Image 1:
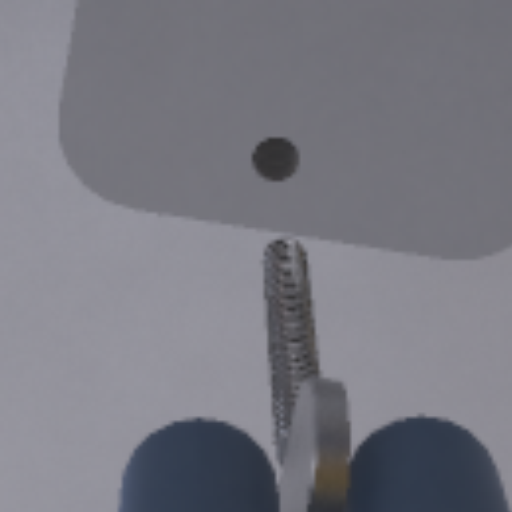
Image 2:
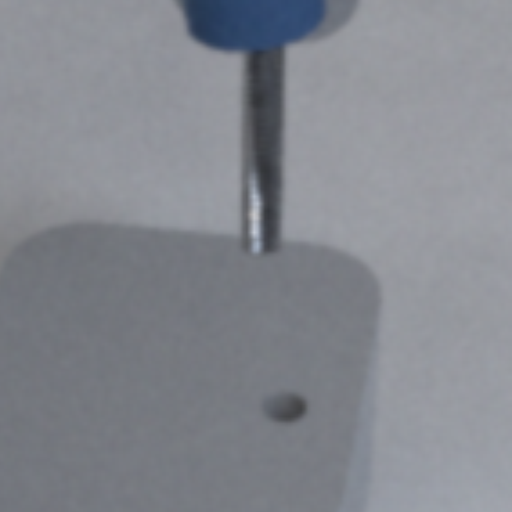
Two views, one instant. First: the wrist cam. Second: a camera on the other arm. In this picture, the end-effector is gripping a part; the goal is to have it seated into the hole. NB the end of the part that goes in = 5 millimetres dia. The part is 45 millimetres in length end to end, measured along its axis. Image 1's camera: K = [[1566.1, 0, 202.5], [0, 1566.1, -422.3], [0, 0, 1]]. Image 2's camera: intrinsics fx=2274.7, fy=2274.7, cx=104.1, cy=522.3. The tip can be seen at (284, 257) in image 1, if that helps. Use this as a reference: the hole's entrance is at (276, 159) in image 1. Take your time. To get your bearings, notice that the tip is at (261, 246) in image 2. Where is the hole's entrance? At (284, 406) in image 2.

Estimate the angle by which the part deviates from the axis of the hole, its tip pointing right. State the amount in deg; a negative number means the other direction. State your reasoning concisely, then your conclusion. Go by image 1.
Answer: Tip at (284, 257)
30 mm back along its center line: (301, 449)
If it were straight, that would be at (301, 449)
The difference has a component of 0.0 px left
At about 11.03 px/mm, that's 0.0 / 11.03 = 0.0 mm
Its rear end leans asin(0.0 / 30) = 0° that way
Final answer: 0
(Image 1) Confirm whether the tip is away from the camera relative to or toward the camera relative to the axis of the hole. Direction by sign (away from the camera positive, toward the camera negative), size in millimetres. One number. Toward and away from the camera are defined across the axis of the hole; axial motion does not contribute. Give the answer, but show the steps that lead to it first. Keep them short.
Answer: Image 1: tip at (284, 257), hole at (276, 159)
Image 2: tip at (261, 246), hole at (284, 406)
Let g be the gap along the axis, d the offset away from image 1's camera, and s the offset to the right in image 1
s ≈ 0.0 mm
In image 1 it looks 10.1 mm out along the axis: 0.49 g + 0.87 d = 10.1
In image 2 it looks 19.6 mm out along the axis: 0.75 g + 0.08 d + 0.66 s = 19.6
Solving: g = 26.5 mm, d = -3.3 mm
Final answer: -3.3
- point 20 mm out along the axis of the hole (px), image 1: (284, 250)
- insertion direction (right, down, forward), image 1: [0.00, -0.15, 0.99]
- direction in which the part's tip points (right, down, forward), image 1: [0.00, -0.15, 0.99]
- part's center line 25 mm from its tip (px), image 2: (263, 72)
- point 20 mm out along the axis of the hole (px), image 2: (286, 286)
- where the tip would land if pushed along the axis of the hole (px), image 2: (259, 408)
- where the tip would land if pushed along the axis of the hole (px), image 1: (274, 135)
